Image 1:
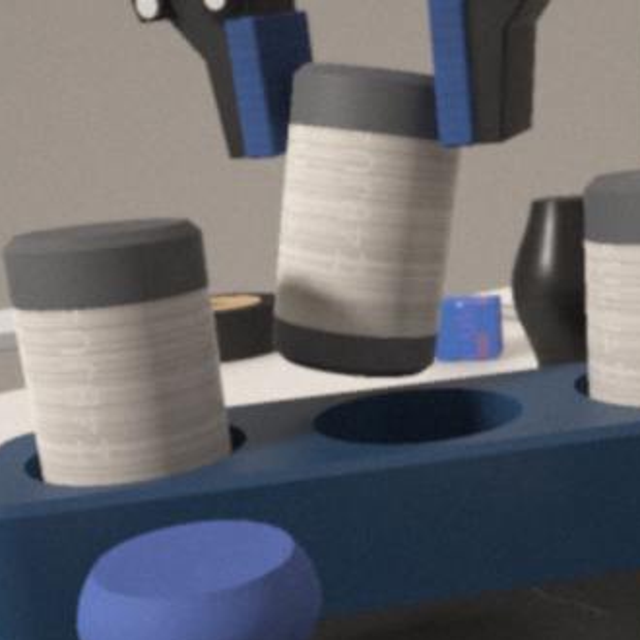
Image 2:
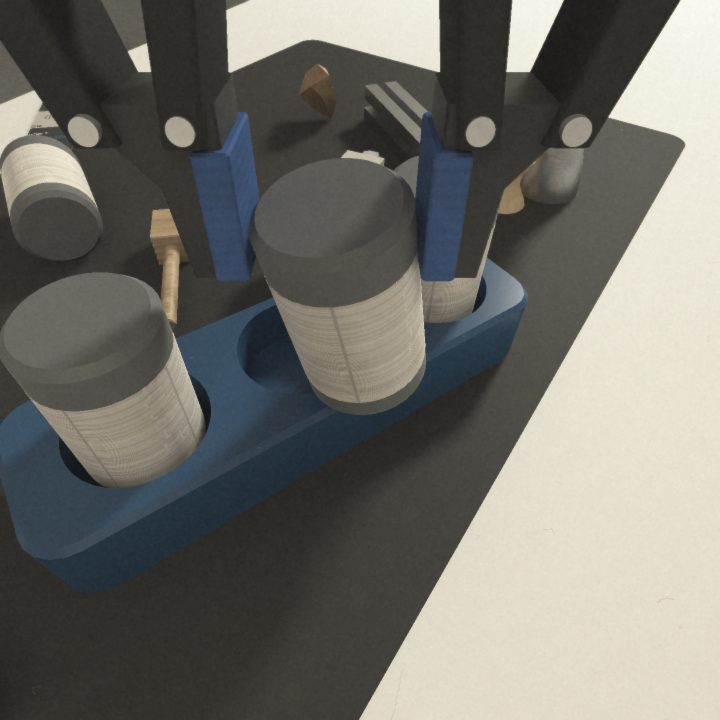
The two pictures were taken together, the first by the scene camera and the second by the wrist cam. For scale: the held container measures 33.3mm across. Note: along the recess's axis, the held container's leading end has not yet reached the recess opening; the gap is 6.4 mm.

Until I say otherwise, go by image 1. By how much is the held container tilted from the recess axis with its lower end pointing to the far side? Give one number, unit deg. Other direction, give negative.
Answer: -1
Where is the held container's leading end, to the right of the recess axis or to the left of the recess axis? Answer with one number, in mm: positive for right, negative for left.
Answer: -11.6
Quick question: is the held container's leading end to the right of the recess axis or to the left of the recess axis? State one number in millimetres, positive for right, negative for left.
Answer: -11.6
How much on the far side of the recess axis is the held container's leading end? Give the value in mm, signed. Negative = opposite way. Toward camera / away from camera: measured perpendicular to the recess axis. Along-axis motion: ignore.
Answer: 21.7
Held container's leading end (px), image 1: (352, 361)
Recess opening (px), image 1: (416, 413)
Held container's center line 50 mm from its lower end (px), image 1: (378, 106)
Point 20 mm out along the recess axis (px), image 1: (408, 307)
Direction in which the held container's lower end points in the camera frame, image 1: [-0.11, 0.95, 0.28]
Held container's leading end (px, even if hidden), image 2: (366, 366)
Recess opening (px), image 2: (301, 343)
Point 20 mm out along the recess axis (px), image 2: (296, 294)
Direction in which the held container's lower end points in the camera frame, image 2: [0.15, 0.57, 0.81]
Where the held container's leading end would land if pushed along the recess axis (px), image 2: (366, 380)
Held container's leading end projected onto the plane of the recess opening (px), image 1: (355, 392)
